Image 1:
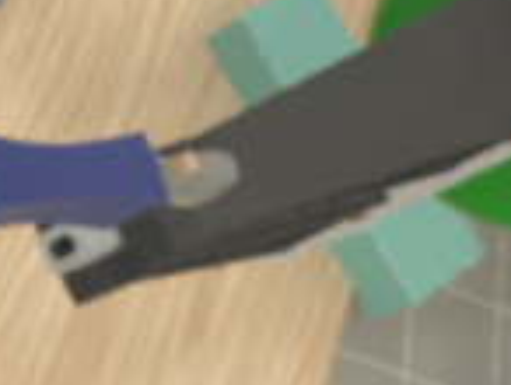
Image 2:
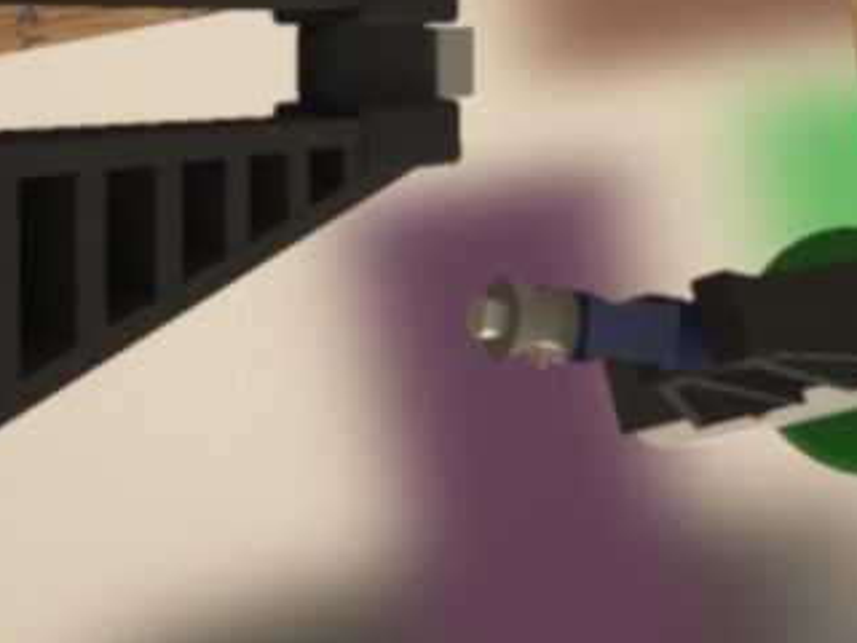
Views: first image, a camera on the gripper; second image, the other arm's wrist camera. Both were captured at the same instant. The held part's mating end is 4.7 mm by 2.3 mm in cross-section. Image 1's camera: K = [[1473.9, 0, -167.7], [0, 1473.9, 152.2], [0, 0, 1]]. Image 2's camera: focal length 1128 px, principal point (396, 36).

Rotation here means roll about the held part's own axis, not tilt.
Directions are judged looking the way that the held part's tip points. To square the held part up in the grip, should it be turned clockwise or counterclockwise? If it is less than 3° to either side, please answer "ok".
Clockwise
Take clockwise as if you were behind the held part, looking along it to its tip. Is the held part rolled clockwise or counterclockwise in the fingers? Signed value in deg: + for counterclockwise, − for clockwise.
22
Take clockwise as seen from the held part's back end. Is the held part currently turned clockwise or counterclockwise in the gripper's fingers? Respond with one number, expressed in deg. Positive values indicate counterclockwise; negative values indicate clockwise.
22
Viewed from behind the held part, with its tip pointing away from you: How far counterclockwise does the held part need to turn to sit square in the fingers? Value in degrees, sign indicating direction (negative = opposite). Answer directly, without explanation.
-22
